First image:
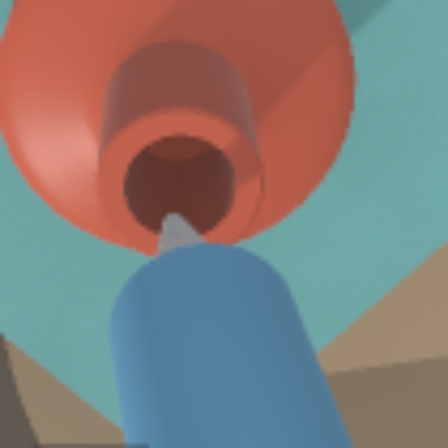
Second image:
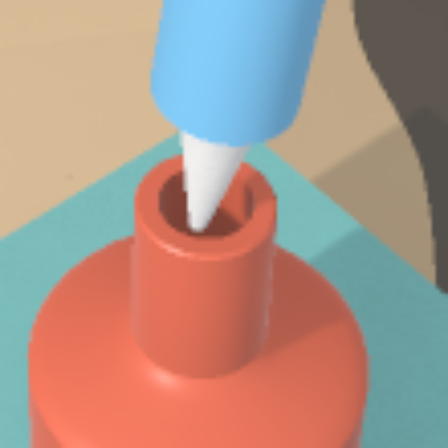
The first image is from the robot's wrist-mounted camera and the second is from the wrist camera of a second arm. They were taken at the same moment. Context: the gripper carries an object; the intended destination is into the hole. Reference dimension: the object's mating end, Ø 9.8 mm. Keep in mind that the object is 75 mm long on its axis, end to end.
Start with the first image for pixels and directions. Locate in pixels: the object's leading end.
[173, 221]
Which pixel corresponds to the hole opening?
[180, 187]
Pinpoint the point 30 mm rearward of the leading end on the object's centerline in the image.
[218, 383]
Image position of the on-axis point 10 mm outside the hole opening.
[182, 232]
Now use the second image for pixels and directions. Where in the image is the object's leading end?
[198, 223]
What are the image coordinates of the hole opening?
[206, 202]
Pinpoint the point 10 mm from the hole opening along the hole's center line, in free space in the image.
[209, 139]
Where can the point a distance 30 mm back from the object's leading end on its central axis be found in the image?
[237, 27]
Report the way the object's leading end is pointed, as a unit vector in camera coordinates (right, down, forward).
[-0.10, 0.77, 0.63]
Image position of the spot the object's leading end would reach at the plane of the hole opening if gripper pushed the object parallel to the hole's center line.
[198, 225]
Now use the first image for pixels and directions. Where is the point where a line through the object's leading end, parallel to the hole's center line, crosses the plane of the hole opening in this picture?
[173, 220]
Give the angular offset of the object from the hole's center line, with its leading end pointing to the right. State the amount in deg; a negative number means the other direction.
-6
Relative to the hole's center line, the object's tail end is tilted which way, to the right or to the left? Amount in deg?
right, 6°
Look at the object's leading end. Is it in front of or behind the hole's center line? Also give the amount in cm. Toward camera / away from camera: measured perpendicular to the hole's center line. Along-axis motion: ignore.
behind, 0.34 cm
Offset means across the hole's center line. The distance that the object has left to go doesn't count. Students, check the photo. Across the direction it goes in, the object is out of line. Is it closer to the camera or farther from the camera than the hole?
Farther
